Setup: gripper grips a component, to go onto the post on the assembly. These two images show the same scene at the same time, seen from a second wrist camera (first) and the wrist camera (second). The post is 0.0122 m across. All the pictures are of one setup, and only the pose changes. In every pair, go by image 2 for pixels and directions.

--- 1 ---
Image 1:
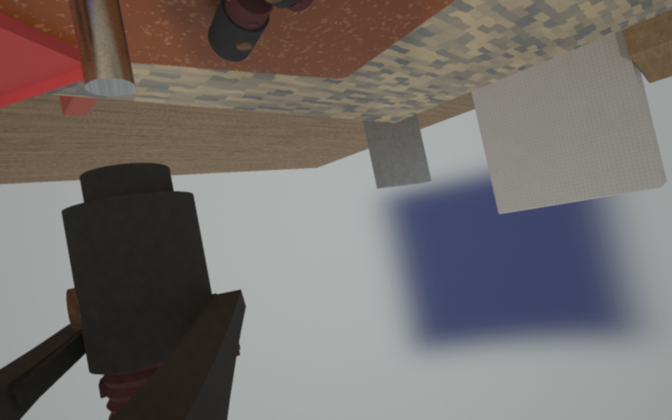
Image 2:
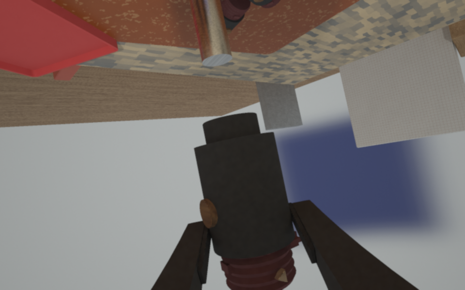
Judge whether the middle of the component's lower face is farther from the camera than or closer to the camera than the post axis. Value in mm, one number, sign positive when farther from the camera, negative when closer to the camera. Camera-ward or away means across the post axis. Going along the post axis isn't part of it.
-0.1
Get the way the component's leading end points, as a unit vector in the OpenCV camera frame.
[-0.20, -0.98, 0.04]

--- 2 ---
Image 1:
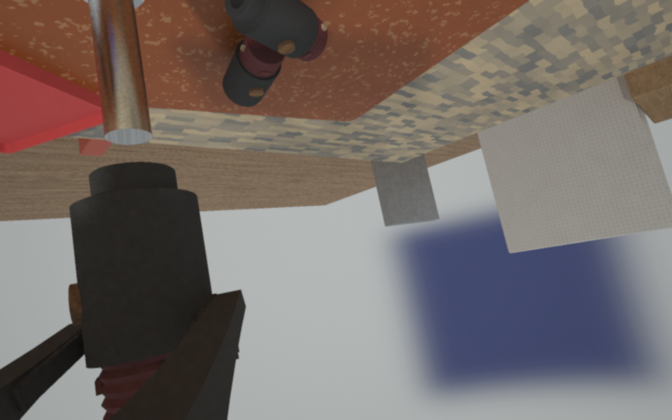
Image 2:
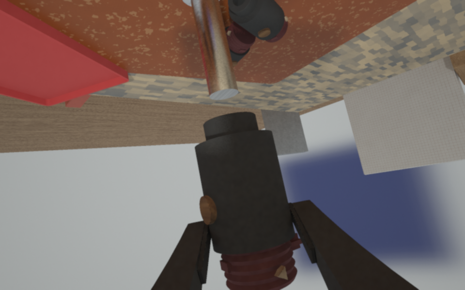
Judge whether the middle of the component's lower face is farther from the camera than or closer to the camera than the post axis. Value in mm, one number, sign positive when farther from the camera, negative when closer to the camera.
0.0
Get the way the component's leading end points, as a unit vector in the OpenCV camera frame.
[-0.20, -0.97, 0.14]

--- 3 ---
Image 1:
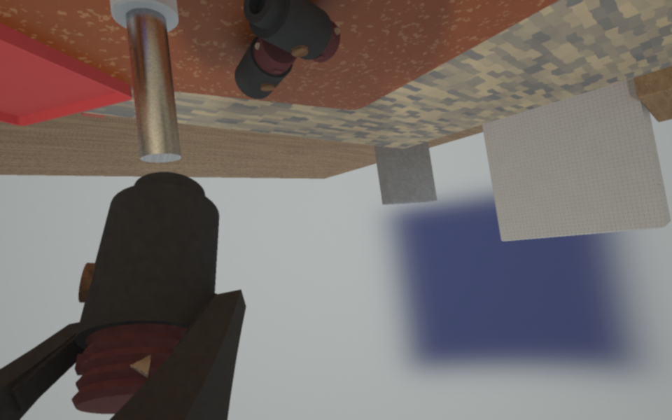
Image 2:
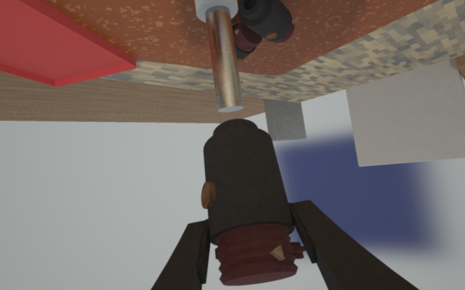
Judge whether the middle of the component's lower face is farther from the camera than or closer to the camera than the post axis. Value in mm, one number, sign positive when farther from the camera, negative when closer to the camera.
2.6
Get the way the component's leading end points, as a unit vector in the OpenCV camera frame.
[-0.12, -0.82, 0.56]

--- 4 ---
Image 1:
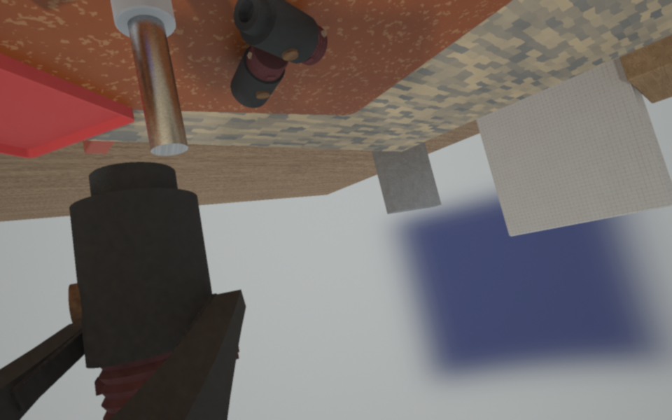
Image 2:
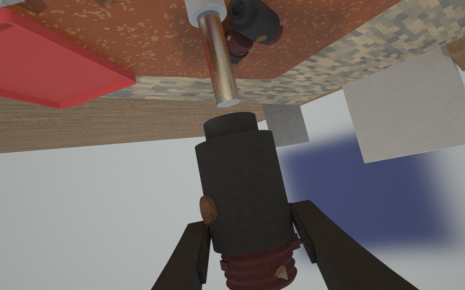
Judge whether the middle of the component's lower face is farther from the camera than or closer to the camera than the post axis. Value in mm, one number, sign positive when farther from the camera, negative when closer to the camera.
-23.2
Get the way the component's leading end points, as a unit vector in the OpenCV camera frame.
[-0.20, -0.97, 0.14]
